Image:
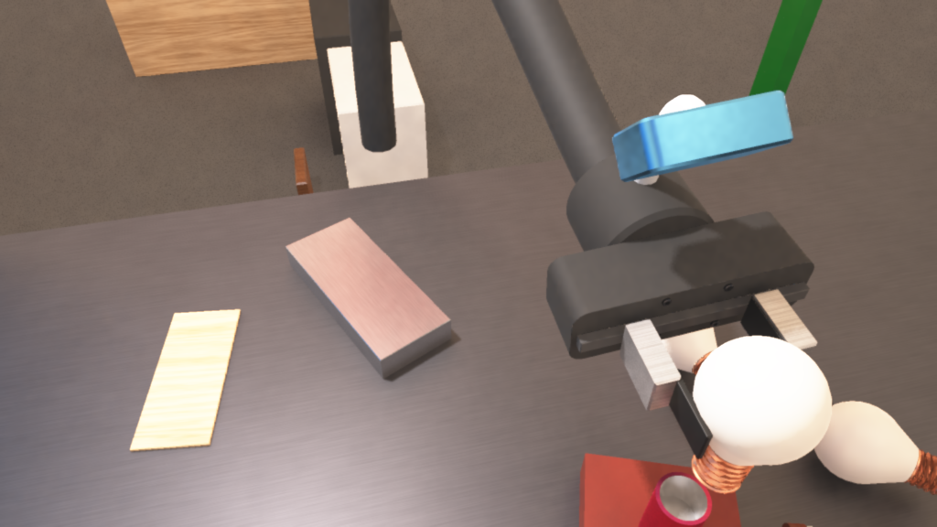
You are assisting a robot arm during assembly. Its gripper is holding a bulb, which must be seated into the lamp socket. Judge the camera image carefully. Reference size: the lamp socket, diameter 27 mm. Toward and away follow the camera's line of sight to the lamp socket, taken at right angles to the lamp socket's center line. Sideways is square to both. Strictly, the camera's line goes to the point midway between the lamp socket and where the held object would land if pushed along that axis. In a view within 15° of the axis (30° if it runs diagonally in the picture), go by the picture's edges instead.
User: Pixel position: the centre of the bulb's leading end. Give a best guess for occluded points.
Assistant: (715, 471)
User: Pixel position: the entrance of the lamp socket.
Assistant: (683, 497)
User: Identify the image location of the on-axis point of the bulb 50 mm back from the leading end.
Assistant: (752, 411)
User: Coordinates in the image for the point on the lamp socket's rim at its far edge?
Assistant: (693, 480)
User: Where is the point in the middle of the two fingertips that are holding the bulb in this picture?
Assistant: (764, 433)
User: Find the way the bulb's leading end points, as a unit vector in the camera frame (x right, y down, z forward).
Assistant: [-0.09, 0.76, 0.64]
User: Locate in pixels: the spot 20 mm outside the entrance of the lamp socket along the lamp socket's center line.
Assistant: (692, 481)
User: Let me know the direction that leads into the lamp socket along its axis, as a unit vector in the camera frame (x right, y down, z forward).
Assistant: [-0.01, 0.72, 0.70]
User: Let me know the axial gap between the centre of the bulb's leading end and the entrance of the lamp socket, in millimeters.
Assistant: 49.8 mm
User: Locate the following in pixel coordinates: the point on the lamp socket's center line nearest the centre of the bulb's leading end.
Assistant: (706, 454)
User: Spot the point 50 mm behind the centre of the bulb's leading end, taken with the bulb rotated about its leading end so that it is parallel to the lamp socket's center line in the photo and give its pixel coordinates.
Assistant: (746, 418)
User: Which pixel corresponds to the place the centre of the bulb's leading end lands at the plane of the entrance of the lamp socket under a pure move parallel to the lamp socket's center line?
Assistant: (690, 514)
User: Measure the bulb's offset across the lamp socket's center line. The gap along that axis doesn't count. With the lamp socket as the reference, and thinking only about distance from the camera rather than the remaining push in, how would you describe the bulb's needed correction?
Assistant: Further from the camera
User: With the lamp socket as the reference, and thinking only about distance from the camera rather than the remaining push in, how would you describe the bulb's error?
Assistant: Closer to the camera than the target
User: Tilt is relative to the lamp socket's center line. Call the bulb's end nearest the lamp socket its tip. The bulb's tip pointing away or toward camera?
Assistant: toward
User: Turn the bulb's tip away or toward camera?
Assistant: away
